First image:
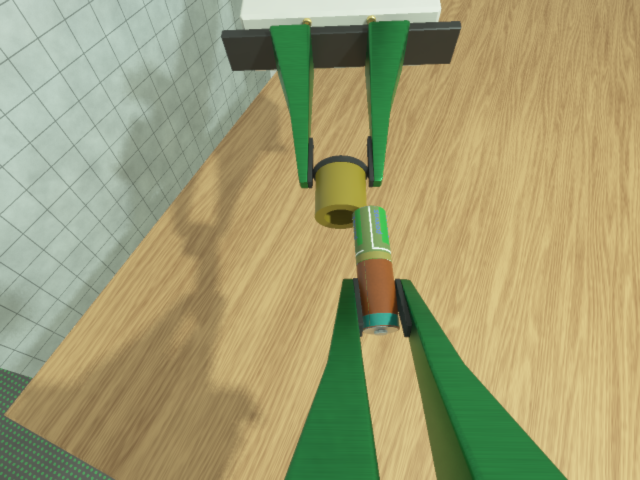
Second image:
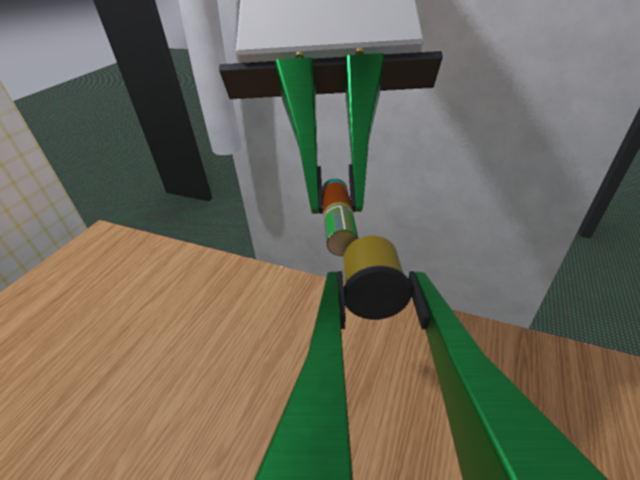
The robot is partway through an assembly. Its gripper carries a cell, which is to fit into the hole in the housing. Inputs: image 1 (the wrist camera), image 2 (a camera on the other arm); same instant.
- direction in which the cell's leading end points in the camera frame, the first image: [-0.03, -0.90, 0.44]
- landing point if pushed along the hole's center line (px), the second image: (343, 246)
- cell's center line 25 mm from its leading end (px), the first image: (374, 267)
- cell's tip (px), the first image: (369, 213)
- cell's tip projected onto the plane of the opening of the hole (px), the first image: (368, 210)
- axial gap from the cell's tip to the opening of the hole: 1.8 mm
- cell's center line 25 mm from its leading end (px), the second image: (338, 213)
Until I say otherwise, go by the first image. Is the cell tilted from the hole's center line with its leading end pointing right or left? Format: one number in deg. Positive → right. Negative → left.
-2.5
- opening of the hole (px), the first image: (340, 217)
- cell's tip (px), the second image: (342, 243)
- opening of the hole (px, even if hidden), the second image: (370, 258)
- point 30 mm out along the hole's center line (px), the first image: (341, 281)
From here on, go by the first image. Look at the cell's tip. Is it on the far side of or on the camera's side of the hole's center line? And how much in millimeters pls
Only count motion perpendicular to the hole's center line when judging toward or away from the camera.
5.9 mm to the camera's side
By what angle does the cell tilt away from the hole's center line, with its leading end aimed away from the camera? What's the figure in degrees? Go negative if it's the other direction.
1.7
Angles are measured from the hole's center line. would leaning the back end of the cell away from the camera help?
yes
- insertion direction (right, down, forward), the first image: [0.01, -0.91, 0.41]
